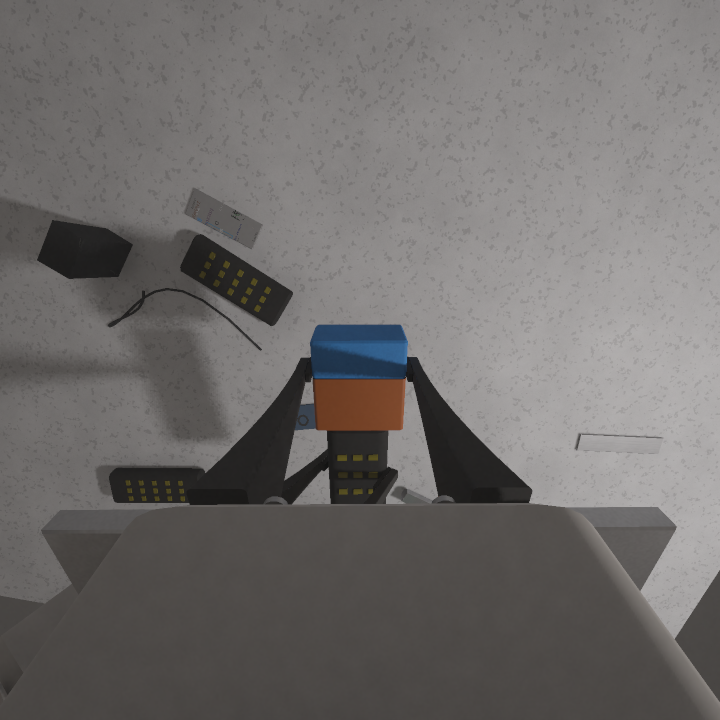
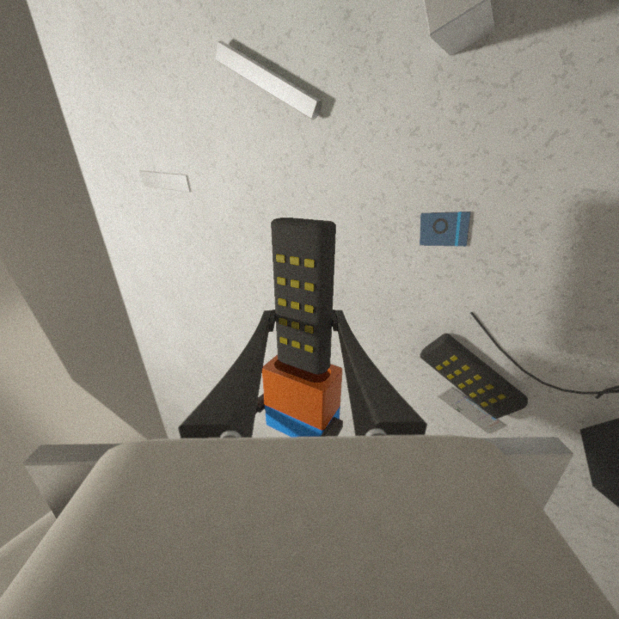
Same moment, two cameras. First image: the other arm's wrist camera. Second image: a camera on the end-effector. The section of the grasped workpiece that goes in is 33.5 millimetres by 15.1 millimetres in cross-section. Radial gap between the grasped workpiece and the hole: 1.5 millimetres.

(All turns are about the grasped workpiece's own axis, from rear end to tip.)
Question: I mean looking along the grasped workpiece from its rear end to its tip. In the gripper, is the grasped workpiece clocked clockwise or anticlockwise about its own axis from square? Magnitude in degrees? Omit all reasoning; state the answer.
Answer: clockwise, 31°
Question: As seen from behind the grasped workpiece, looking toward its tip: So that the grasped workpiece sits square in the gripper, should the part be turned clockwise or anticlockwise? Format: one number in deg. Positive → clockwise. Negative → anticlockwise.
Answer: -31
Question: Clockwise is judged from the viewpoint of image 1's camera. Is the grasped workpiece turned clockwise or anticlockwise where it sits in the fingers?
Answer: anticlockwise
